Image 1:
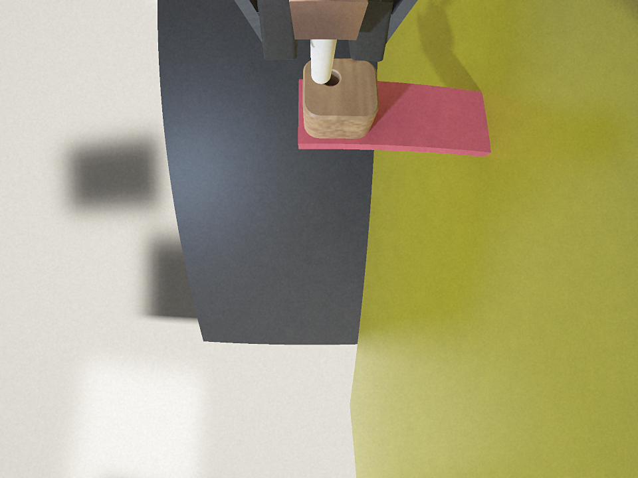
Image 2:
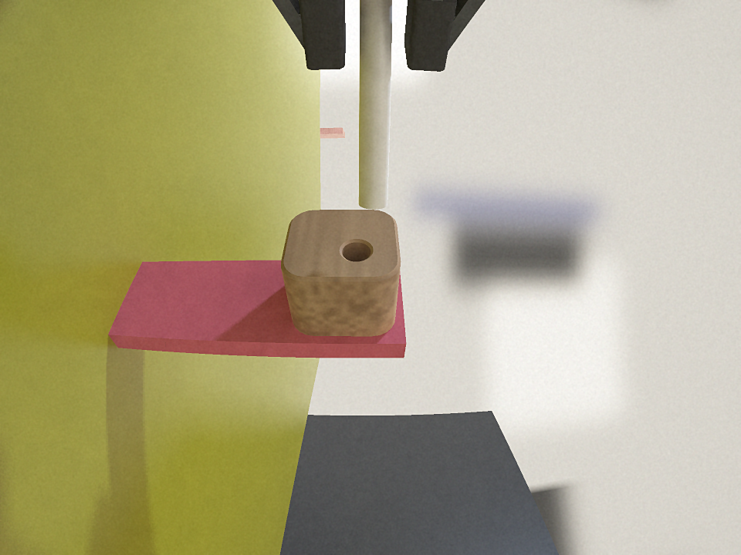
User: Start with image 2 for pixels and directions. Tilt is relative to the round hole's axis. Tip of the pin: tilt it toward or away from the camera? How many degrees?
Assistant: Away, 14.4°
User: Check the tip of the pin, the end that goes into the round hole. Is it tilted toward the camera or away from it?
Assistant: Toward the camera
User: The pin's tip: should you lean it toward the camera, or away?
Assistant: away
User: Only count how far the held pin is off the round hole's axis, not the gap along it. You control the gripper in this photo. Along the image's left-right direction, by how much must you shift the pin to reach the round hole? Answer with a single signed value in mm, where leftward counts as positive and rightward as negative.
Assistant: +3.8 mm
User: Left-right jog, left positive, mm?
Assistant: 3.8 mm
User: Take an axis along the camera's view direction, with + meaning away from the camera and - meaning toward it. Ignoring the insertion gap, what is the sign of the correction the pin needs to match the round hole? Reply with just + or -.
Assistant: -
